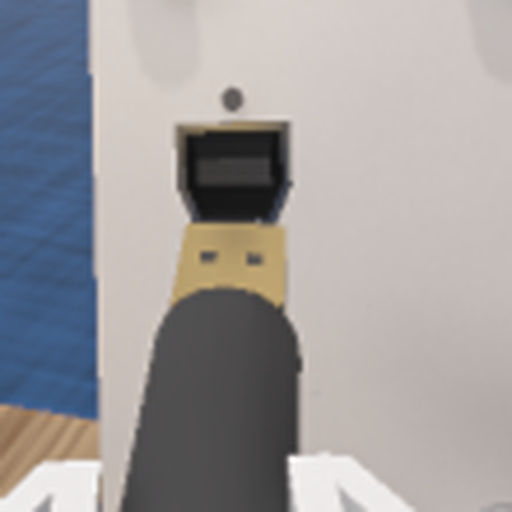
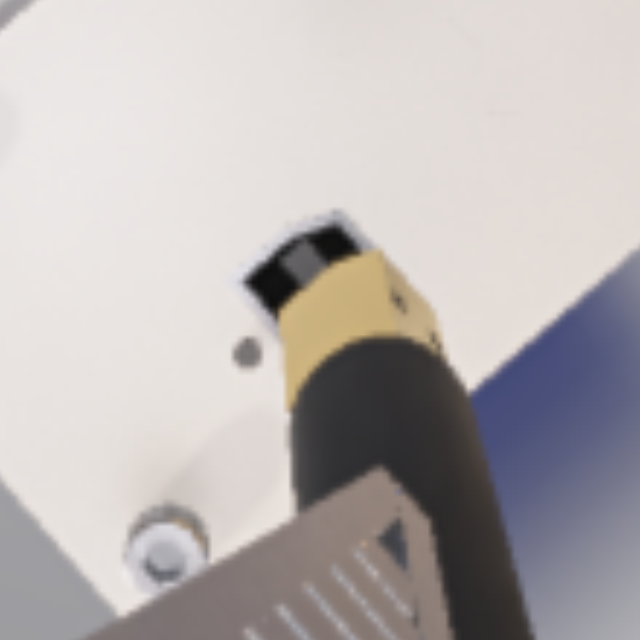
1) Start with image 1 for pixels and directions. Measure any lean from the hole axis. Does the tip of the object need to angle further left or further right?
Further left

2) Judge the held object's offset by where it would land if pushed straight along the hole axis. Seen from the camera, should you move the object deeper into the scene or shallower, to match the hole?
Shallower

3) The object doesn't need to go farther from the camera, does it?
No, it doesn't.

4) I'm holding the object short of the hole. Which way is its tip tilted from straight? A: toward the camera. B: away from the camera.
A
